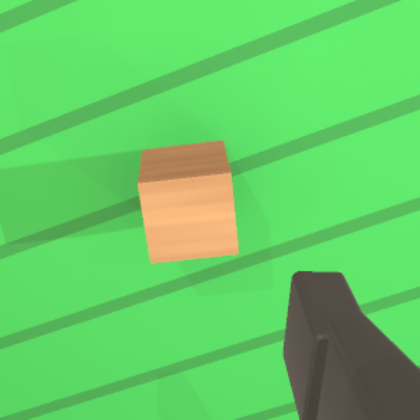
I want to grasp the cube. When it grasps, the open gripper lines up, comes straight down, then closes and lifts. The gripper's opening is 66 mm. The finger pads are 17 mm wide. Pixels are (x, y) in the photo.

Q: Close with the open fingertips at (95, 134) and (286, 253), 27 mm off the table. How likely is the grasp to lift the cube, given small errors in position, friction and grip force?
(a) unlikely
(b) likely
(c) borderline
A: c
